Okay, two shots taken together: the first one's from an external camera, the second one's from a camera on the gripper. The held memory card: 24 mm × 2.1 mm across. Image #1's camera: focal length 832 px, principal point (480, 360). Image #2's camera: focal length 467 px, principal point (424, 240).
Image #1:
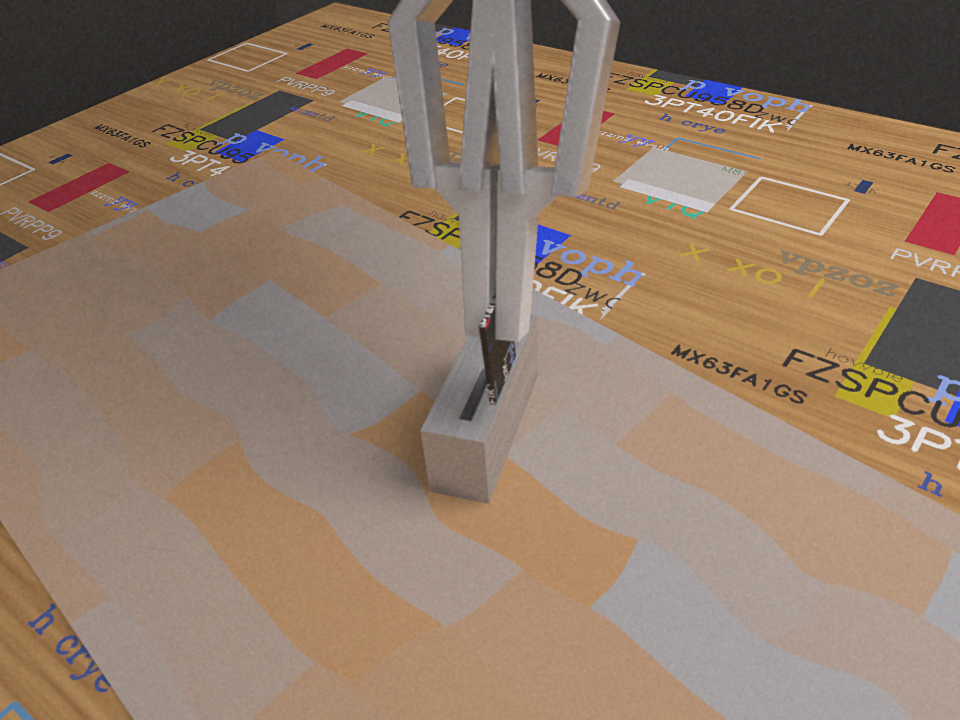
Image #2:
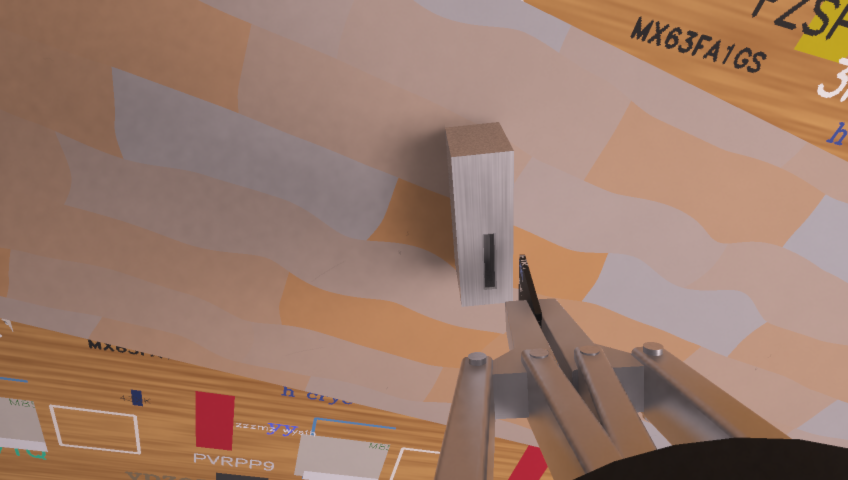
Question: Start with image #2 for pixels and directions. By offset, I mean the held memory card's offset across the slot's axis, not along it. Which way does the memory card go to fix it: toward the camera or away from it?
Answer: Toward the camera, 4.5 mm.
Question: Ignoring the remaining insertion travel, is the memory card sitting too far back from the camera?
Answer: Yes.
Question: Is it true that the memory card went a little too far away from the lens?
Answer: Yes
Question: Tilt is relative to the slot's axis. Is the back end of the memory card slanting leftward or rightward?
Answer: It slants leftward.
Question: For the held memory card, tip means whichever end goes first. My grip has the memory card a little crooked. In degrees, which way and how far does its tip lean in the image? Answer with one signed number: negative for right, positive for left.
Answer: -3°
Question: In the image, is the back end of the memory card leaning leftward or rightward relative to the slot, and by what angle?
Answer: Leftward, 3°
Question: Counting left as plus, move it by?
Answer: 9.9 mm
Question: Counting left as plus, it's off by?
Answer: -9.9 mm
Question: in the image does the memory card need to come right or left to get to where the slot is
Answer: left
